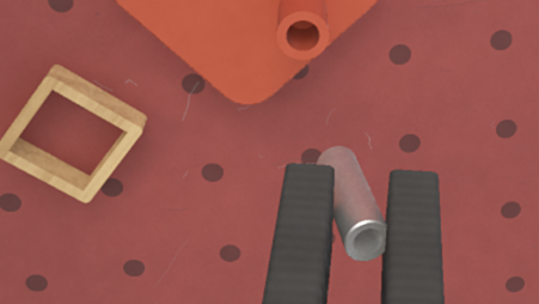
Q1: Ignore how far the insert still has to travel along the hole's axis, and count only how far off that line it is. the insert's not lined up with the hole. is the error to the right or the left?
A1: to the right
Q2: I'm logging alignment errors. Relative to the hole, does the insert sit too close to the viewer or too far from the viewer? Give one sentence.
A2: It sits too far from the viewer.
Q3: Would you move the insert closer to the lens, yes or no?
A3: Yes
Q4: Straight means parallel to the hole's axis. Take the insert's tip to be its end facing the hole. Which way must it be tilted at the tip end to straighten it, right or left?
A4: right
